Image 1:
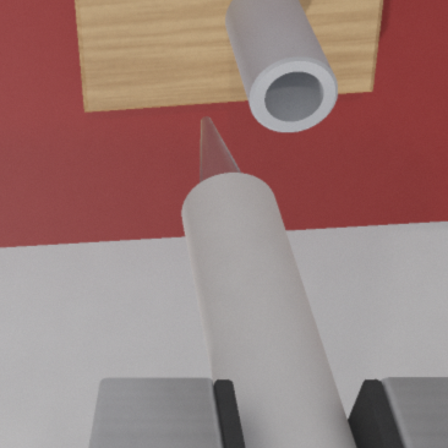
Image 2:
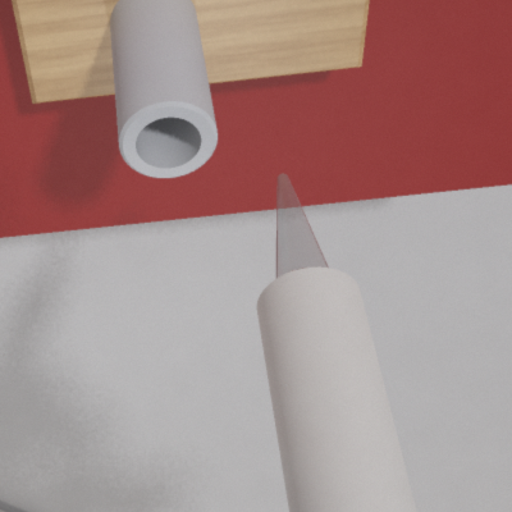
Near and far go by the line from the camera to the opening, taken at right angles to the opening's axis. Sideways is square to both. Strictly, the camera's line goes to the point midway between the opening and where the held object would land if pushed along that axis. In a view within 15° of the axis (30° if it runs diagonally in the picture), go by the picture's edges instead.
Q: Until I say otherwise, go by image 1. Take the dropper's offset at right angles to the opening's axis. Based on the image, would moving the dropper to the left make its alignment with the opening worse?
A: Yes
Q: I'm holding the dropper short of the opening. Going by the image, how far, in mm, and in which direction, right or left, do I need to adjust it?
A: 10.9 mm, right
